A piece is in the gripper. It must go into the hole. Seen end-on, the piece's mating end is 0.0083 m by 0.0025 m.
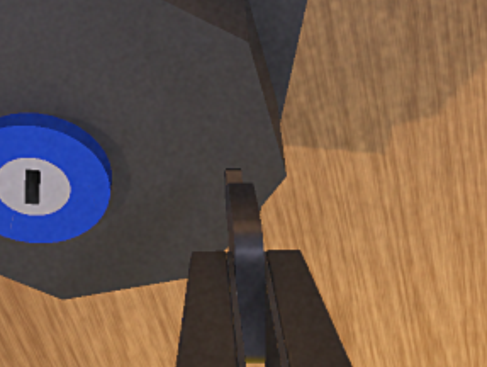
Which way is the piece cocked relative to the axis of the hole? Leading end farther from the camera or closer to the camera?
Farther
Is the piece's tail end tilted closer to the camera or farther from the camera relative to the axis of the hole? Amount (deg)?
Closer, 19°
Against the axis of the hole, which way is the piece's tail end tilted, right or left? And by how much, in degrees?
Left, 1°
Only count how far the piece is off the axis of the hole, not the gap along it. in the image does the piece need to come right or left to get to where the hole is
left
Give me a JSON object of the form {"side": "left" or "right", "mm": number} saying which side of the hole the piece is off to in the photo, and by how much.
{"side": "right", "mm": 34.9}
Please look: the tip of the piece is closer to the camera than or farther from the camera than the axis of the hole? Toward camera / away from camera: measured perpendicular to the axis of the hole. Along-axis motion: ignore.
Closer
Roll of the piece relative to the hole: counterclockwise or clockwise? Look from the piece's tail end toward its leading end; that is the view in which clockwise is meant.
Counterclockwise
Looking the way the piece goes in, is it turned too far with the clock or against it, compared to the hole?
Against it
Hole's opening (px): (32, 187)
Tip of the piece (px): (231, 177)
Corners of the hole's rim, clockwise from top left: (25, 168), (40, 170), (39, 204), (24, 203)
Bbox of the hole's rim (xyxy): [24, 168, 40, 204]
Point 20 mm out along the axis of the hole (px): (9, 272)
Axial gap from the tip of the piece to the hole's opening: 10.0 mm
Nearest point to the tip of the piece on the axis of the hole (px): (21, 226)
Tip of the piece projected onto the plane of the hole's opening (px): (230, 138)
